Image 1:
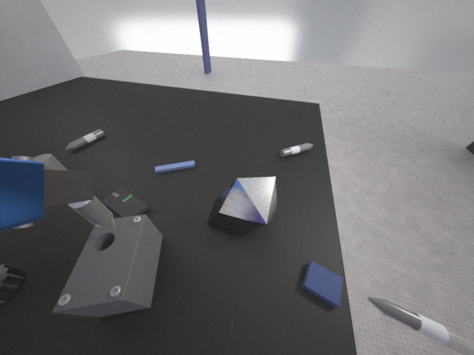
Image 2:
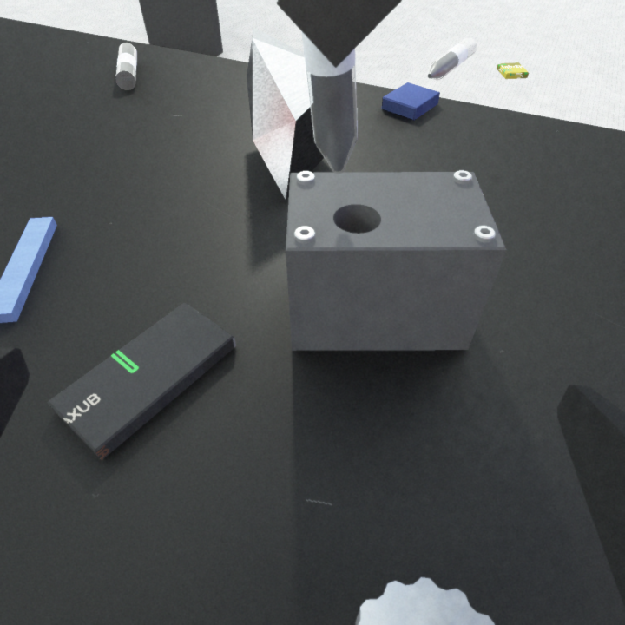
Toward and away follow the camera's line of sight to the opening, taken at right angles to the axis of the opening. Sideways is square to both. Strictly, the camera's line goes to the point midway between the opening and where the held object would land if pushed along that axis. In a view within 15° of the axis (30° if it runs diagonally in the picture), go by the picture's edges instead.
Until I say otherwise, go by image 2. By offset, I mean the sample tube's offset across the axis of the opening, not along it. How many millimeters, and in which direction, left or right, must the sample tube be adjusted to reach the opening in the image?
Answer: 7 mm, right
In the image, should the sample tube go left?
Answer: No
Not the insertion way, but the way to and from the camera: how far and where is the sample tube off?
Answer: 9 mm too far from the camera
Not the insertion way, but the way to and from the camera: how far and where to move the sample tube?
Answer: 9 mm closer to the camera
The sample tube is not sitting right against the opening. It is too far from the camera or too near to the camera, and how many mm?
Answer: Too far from the camera, by 9 mm.
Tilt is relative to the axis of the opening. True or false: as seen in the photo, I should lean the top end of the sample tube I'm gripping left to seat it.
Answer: False
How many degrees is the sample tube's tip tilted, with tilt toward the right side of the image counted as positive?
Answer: 5°
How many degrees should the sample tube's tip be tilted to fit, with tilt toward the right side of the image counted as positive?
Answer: -5°
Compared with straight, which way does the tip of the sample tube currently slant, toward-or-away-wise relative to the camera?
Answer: Away from the camera
